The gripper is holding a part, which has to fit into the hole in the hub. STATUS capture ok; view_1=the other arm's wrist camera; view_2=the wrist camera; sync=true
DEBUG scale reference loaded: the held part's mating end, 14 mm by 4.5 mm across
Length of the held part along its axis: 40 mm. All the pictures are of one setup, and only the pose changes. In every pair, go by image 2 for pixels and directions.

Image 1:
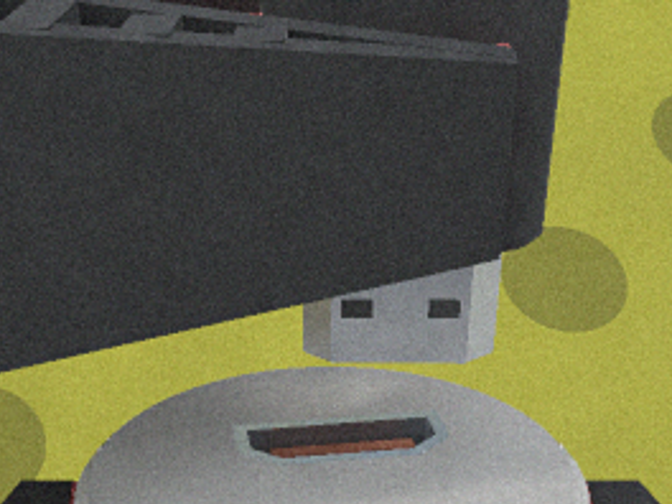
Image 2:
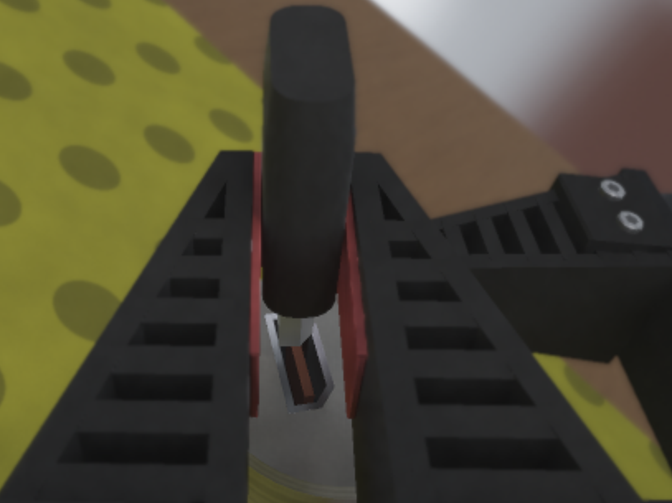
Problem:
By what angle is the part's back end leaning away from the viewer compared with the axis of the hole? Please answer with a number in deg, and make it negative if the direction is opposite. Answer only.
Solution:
0
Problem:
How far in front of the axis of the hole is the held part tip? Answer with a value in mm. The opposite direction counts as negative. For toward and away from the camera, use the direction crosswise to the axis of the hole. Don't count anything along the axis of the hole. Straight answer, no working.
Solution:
-4
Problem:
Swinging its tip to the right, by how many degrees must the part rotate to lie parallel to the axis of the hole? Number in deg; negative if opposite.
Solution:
0

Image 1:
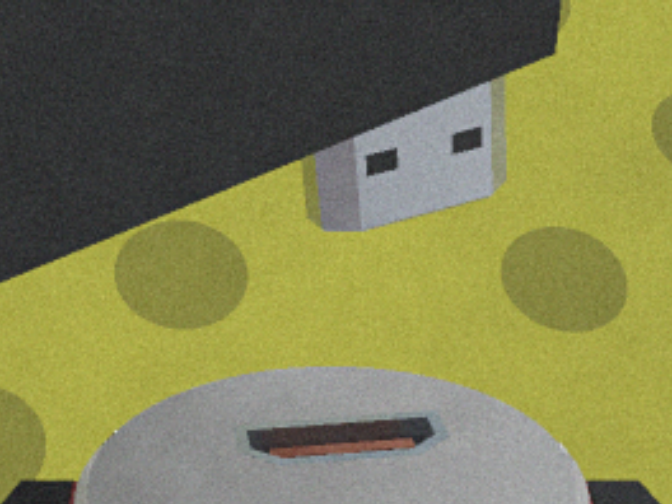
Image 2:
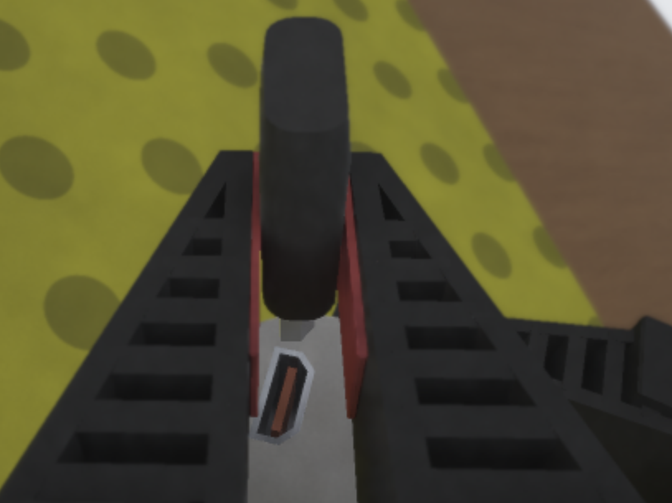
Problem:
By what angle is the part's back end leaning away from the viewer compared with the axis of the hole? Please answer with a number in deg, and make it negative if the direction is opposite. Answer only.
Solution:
-6
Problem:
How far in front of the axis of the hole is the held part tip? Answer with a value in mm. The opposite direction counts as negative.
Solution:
-5
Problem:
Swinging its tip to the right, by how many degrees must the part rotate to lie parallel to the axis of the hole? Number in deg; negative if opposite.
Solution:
-1

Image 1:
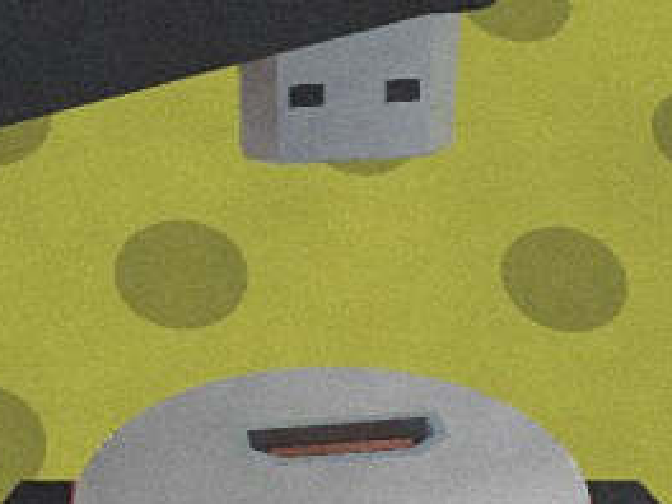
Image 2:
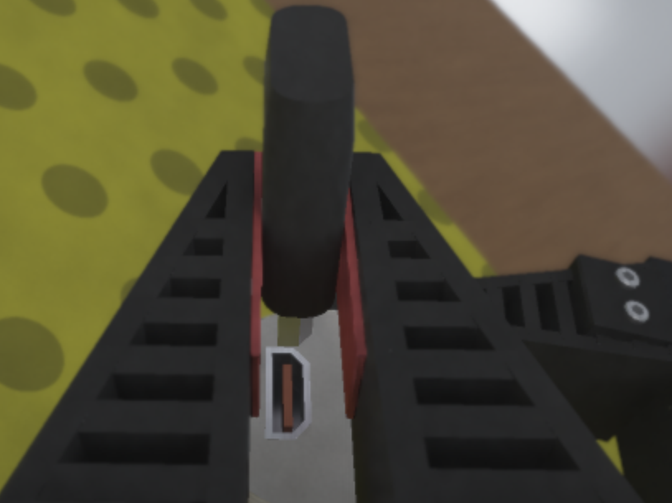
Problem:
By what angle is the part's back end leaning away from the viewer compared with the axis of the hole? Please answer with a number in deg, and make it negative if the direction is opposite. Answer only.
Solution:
0
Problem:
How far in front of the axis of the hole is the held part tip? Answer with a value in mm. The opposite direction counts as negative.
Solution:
0
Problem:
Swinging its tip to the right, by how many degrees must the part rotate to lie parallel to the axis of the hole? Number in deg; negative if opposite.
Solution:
0
